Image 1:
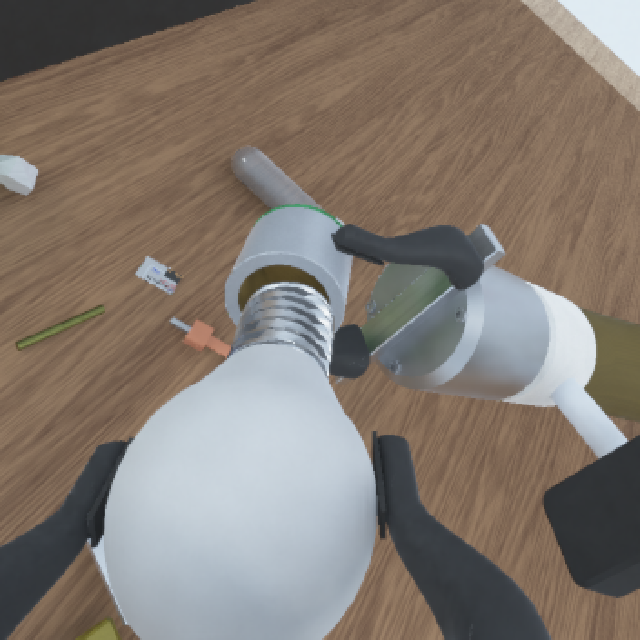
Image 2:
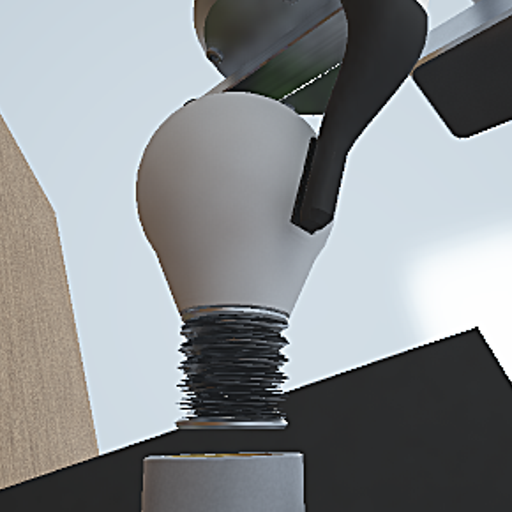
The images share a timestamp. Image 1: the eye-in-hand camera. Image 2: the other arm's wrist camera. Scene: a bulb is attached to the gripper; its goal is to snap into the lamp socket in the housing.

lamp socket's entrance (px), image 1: (284, 304)
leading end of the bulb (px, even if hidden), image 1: (289, 317)
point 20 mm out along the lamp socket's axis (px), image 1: (269, 351)
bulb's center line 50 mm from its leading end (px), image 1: (253, 476)
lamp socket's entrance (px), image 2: (225, 455)
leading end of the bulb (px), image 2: (232, 428)
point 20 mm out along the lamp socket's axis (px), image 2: (226, 367)
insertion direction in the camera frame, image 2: [0.02, 0.97, -0.25]
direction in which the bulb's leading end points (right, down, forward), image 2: [0.00, 0.97, -0.23]
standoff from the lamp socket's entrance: 5.7 mm
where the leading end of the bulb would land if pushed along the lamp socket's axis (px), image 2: (231, 455)
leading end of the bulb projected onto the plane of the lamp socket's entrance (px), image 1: (293, 304)

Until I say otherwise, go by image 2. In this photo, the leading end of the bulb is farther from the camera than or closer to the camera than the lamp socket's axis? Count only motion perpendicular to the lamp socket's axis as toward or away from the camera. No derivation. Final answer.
closer

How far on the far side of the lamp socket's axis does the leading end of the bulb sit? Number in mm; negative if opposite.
-2.2

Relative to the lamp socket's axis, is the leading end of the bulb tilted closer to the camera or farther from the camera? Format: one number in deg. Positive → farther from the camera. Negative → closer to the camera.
+2

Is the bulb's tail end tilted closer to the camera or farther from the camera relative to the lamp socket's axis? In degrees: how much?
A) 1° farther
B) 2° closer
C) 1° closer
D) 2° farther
B

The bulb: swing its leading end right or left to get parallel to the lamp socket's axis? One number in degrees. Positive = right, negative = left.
+1
